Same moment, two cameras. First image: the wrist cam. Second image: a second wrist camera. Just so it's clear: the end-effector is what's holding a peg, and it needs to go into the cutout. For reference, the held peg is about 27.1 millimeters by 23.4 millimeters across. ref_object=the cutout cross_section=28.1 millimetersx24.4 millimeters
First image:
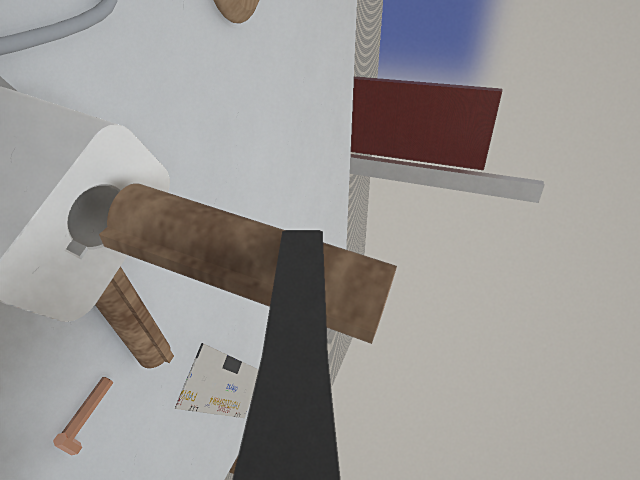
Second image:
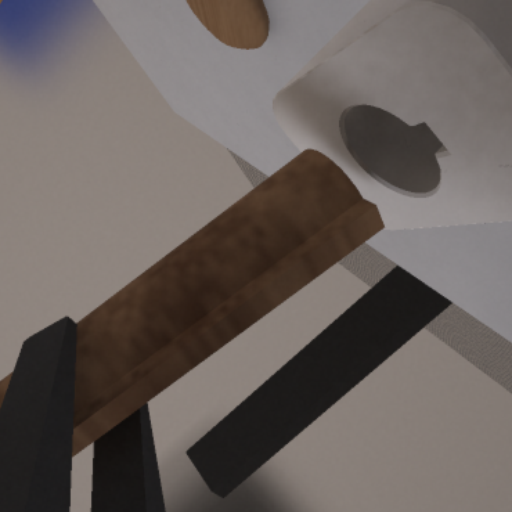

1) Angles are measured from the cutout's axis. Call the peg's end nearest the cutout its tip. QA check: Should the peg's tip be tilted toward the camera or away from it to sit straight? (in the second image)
The tip should be tilted 3° away from the camera.

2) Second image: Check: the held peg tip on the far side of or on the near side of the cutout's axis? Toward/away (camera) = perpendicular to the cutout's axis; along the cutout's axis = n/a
Far side

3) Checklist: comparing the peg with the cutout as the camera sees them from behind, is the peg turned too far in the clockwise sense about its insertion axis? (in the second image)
Yes

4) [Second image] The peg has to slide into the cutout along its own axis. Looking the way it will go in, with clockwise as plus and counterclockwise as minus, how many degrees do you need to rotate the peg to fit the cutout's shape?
-24°

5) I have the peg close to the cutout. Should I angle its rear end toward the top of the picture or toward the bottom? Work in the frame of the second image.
Bottom
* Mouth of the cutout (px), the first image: (99, 217)
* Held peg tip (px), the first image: (130, 213)
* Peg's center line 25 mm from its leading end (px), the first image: (189, 233)
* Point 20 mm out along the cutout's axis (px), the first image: (138, 234)
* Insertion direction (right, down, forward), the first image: [-0.88, -0.33, 0.35]
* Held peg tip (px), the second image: (335, 193)
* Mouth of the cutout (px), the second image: (387, 152)
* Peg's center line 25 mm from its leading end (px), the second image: (243, 261)
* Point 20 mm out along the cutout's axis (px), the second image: (320, 219)
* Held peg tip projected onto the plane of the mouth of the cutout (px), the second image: (372, 156)
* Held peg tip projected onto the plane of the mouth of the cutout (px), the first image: (109, 204)

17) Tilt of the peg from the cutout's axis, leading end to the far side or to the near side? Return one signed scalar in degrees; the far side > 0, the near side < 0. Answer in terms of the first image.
-8
